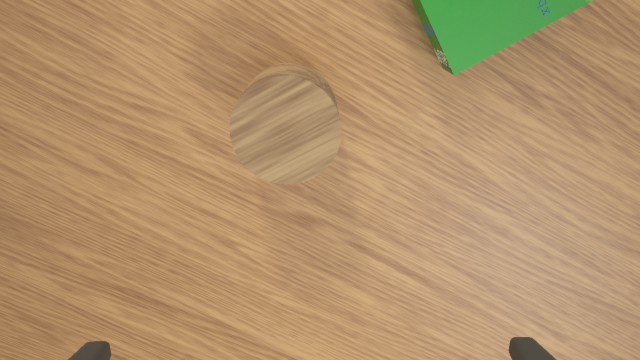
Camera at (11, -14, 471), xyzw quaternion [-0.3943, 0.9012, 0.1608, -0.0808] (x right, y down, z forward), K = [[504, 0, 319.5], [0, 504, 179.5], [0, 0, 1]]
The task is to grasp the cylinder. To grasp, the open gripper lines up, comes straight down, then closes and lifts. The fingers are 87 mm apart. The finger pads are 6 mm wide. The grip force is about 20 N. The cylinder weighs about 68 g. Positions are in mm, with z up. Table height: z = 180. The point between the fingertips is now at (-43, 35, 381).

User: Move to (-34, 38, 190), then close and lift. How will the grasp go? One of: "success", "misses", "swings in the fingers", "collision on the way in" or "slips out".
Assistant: success

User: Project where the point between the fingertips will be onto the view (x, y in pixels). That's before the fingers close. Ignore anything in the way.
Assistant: (296, 117)

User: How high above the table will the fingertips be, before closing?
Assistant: 10 mm
